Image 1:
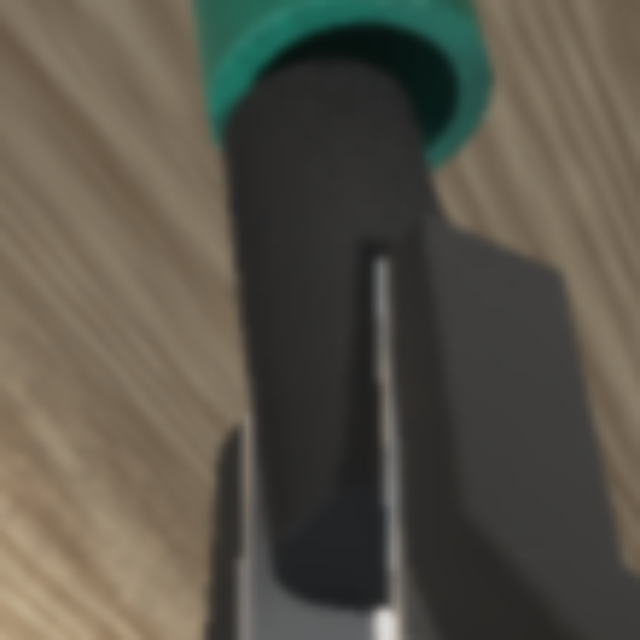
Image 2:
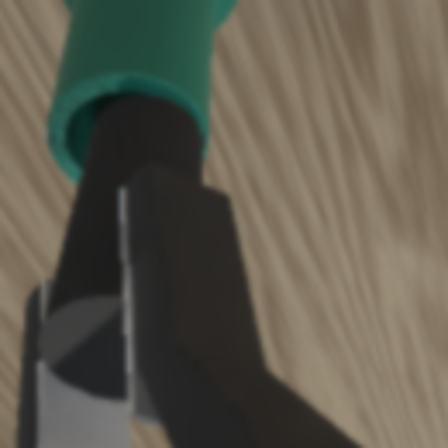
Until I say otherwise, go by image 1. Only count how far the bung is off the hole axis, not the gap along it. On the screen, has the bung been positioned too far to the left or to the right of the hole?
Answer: It has been positioned too far to the left.
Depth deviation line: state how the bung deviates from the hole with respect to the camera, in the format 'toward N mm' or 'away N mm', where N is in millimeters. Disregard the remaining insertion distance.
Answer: away 1.0 mm
